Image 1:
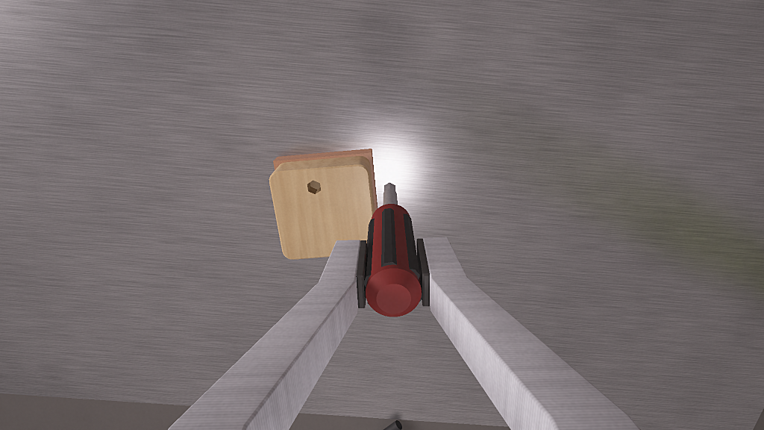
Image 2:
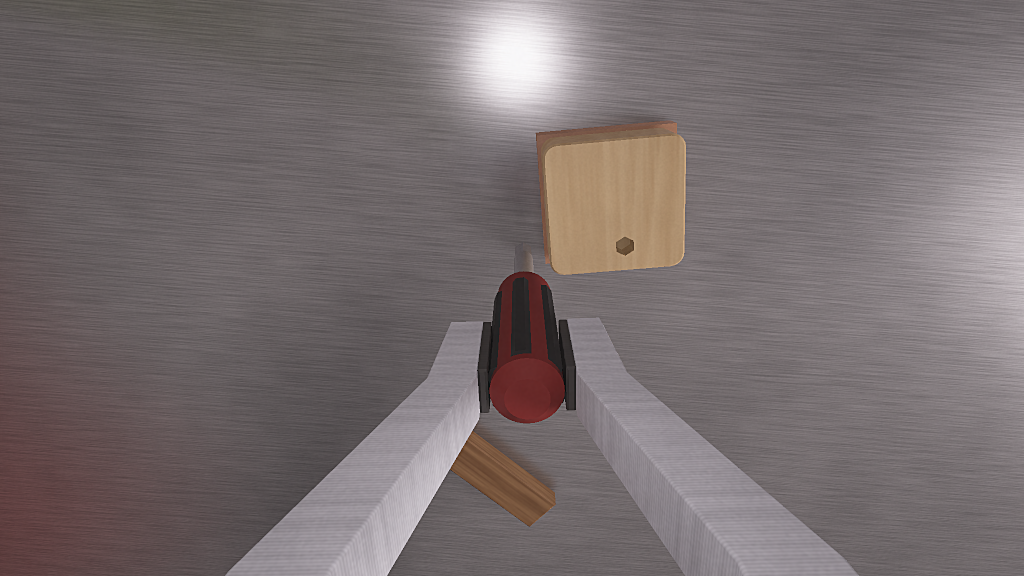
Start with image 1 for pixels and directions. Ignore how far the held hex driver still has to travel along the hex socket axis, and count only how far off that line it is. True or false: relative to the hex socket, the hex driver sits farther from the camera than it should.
False
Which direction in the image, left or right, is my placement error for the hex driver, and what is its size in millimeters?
Right, 34.9 mm
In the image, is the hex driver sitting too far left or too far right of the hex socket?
Right
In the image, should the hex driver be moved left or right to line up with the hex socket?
Left
